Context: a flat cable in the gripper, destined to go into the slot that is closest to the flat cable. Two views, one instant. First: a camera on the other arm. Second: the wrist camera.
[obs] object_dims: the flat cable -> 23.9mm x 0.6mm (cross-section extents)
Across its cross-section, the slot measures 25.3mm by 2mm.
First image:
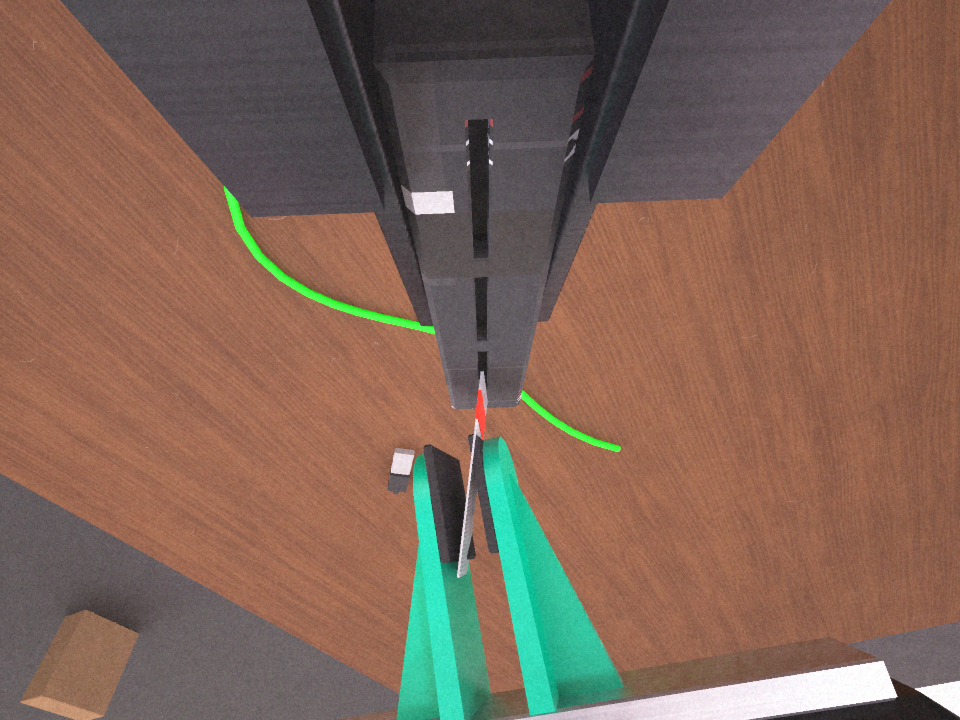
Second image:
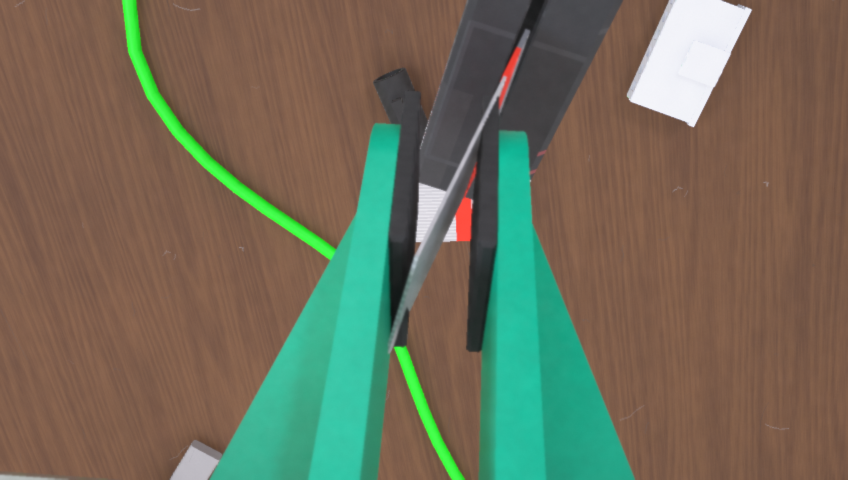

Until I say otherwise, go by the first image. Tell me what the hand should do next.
Swing the flat cable's tail end 9° right, pivoting on its leading end. Roll it 2° clockwise, as seen from its tail end. Move the flat cable 6 mm to the near side. Then guide it straight in.
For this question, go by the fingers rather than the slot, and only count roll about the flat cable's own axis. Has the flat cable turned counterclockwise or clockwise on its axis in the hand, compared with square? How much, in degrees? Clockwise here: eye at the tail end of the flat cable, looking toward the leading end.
clockwise, 10°
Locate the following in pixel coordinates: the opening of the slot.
(483, 372)
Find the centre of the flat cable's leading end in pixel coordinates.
(484, 387)
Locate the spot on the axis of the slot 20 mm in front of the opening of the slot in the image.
(487, 464)
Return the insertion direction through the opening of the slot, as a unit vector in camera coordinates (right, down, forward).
[-0.04, -0.94, 0.33]
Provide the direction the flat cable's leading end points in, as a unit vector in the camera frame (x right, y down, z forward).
[0.11, -0.94, 0.32]
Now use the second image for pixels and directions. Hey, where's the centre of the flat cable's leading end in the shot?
(503, 96)
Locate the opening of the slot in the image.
(518, 54)
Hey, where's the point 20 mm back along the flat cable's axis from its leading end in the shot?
(457, 193)
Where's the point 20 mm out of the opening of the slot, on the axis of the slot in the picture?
(495, 158)
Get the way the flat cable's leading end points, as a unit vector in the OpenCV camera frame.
[0.36, -0.72, 0.59]
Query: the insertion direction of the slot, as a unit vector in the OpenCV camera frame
[0.21, -0.77, 0.60]
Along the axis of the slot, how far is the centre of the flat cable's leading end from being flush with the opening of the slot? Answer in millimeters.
2 mm
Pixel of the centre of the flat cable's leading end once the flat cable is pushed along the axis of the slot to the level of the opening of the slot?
(505, 89)
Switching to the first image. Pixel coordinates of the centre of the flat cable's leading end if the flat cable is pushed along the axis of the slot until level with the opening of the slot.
(484, 380)
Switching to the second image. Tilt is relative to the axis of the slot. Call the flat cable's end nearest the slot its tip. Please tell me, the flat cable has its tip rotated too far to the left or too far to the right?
Too far to the right.
